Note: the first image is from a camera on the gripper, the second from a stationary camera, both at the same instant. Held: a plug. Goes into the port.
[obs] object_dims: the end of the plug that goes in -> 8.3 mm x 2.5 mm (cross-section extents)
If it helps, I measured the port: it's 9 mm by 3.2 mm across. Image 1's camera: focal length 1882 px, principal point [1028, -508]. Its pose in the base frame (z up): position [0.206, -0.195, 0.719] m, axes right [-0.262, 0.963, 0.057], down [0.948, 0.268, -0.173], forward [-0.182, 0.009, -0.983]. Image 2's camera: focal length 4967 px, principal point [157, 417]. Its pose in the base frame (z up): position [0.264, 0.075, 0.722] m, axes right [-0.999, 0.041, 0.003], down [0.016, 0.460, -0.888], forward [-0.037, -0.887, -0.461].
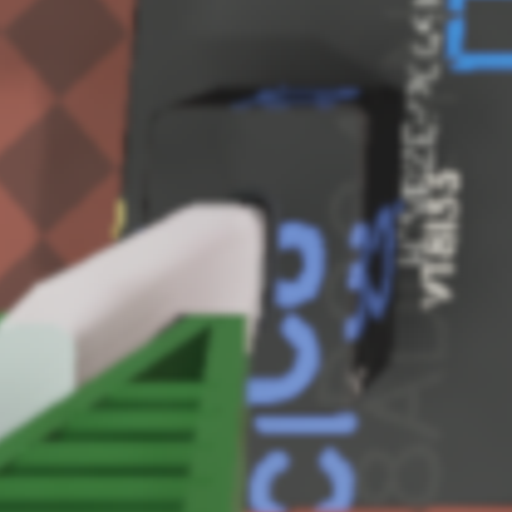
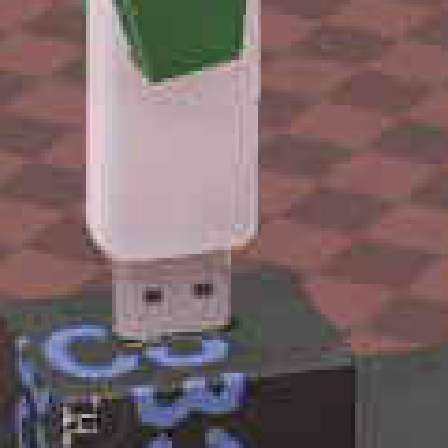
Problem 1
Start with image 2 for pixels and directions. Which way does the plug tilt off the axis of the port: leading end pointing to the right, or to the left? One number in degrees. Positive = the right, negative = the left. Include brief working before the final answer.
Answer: Leading end at [172, 328]
10 mm back along its center line: [172, 197]
If it were straight, that would be at [172, 197]
The difference has a component of 0.2 px to the right
At about 14.61 px/mm, that's 0.2 / 14.61 = 0.0 mm
Its rear end leans asin(0.0 / 10) = 0° that way
So: 0
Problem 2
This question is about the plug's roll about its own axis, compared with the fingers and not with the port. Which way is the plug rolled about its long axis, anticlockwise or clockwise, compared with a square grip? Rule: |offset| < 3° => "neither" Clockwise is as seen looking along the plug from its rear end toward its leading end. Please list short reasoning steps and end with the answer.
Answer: Across its leading end, its midline runs from [115, 336] to [228, 321]
Square in the fingers, that would run from [115, 336] to [228, 321]
So it's rolled about 0°
So: neither
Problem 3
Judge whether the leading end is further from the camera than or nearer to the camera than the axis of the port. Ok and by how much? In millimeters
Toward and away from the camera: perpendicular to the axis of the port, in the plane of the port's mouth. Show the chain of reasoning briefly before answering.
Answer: Image 2: leading end at [172, 328], port at [175, 329]
Image 1: leading end at [247, 266], port at [247, 261]
Let g be the gap along the axis, d the offset away from image 2's camera, and s the offset to the right in image 2
s ≈ -0.2 mm
In image 2 it looks 0.1 mm out along the axis: 0.9 g + 0.44 d = 0.1
In image 1 it looks 0.3 mm across the axis (down is positive): -0.77 d - 0.64 s = 0.3
Solving: g = 0.2 mm, d = -0.2 mm
So: 0.2 mm nearer
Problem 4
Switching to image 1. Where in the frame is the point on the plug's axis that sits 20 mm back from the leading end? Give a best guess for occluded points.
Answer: [137, 338]
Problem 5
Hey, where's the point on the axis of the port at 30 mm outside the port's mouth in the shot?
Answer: [66, 378]
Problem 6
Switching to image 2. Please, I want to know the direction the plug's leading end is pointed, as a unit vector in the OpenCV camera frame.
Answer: [0.00, 0.89, 0.46]
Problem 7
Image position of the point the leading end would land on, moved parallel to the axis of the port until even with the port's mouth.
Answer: [172, 330]
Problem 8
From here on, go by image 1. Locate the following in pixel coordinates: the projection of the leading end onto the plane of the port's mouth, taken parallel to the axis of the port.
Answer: [248, 265]
